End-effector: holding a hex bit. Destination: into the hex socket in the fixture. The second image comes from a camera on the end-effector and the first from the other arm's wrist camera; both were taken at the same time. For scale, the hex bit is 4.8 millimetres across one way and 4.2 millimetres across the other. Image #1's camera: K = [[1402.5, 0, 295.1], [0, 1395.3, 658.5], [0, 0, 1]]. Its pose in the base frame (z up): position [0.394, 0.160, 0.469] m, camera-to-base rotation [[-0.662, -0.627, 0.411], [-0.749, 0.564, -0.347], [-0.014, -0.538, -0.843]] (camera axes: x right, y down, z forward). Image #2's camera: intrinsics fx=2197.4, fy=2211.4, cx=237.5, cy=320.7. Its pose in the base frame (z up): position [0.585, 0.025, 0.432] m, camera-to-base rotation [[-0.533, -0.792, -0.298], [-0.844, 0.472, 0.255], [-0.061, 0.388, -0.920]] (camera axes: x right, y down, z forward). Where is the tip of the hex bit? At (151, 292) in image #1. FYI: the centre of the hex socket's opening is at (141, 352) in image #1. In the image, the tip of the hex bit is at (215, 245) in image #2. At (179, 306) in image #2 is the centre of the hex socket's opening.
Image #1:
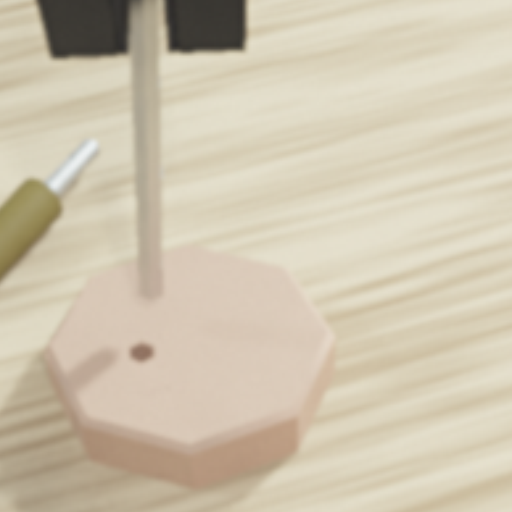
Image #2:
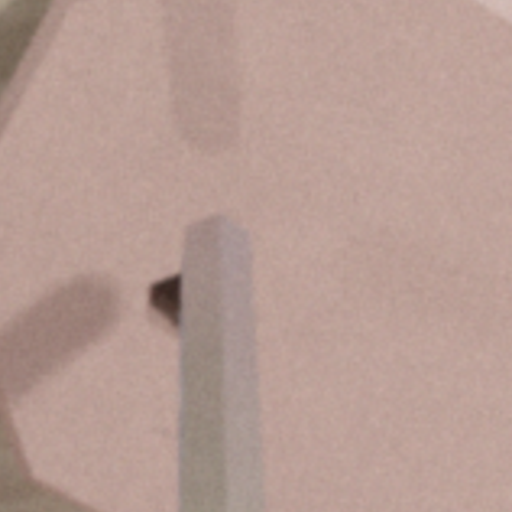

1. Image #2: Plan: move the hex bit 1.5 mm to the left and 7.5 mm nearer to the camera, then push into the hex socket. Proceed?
No. That move goes the wrong way. Tilt the hex bit's back end 4.9 deg to the left, pivoting on its tip. Move the hex bit 1.5 mm to the left and 7.5 mm further from the camera. Then slide it straight in.
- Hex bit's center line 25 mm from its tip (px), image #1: (148, 175)
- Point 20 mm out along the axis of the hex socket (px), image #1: (128, 262)
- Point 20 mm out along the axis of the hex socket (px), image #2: (150, 435)
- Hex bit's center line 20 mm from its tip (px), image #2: (218, 392)
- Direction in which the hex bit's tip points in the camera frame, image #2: [-0.02, -0.43, 0.90]
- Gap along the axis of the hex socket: 6.8 mm
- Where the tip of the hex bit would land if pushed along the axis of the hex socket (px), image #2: (223, 208)
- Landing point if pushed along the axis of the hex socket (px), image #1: (155, 321)
